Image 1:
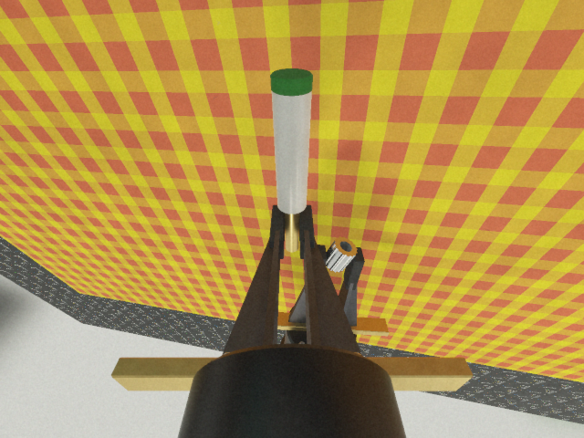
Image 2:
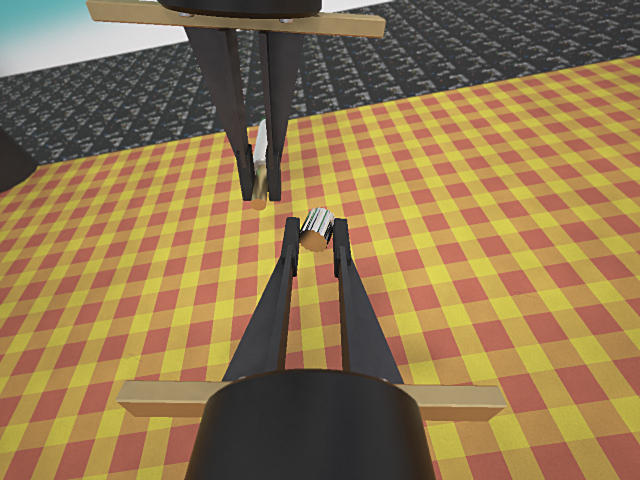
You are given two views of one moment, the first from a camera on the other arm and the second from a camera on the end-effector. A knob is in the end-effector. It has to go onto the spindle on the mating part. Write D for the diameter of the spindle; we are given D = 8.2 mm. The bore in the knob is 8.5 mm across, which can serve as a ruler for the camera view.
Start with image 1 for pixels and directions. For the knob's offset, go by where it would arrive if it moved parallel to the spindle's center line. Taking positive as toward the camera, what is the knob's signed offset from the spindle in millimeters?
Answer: -10.5 mm
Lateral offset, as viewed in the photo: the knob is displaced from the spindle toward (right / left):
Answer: Right
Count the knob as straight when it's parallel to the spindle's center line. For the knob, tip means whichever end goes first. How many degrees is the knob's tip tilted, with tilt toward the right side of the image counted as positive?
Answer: 20°
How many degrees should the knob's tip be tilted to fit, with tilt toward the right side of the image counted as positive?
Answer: -20°
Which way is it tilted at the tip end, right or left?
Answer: right
